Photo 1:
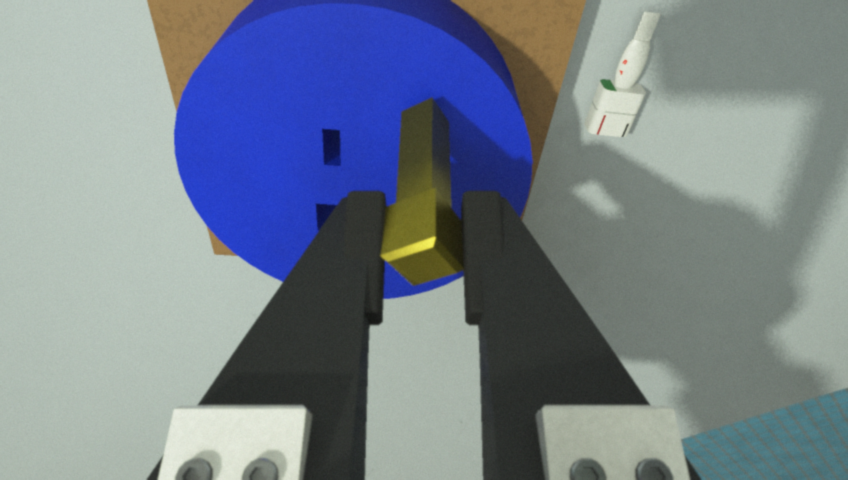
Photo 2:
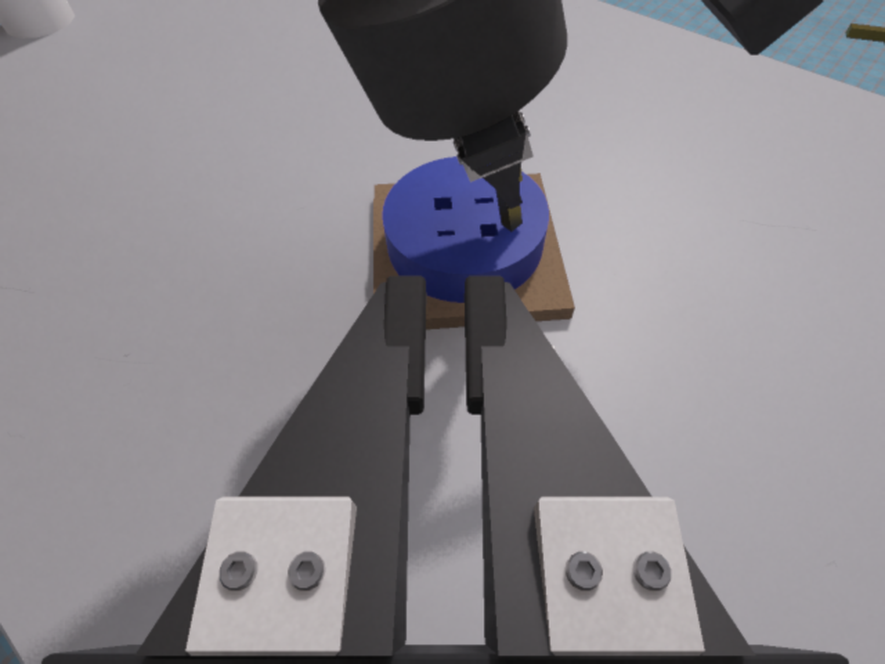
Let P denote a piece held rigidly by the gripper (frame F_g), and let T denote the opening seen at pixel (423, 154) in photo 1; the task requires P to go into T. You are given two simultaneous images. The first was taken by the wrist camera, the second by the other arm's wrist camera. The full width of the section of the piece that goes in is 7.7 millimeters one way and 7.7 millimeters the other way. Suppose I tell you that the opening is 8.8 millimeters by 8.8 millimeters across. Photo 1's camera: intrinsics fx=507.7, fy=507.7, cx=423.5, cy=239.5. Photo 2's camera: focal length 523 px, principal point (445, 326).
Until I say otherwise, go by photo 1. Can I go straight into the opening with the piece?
Not yet. Tilt the piece's rear end 10° to the near side, pivoting on its leading end. Turn it 35° clockwise, as seen from its rear end. Move the piece 0.6 mm left and 11.7 mm to the far side. Then push it straight in.
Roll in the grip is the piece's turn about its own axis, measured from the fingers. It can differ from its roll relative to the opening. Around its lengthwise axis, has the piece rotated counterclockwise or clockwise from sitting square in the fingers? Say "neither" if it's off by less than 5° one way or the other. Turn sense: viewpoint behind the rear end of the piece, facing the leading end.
counterclockwise
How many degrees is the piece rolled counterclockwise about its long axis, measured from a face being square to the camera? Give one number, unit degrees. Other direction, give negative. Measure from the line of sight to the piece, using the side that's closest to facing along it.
+30
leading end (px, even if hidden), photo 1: (425, 115)
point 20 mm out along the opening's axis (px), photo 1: (422, 207)
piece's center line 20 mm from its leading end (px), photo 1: (424, 181)
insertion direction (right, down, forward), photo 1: [0.00, -0.68, 0.74]
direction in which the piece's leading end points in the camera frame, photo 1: [0.01, -0.79, 0.61]
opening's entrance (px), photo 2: (488, 230)
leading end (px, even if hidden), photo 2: (512, 224)
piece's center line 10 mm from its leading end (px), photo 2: (510, 210)
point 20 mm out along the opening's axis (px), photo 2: (490, 200)
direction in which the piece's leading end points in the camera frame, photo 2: [0.20, 0.53, 0.82]
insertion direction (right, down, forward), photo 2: [0.03, 0.56, 0.83]
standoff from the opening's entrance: 2.2 mm
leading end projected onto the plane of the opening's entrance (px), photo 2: (511, 227)
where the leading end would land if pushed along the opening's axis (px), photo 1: (425, 110)
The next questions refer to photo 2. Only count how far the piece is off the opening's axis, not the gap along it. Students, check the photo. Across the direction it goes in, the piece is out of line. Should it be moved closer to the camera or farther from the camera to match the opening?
Closer
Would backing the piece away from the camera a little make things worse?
Yes
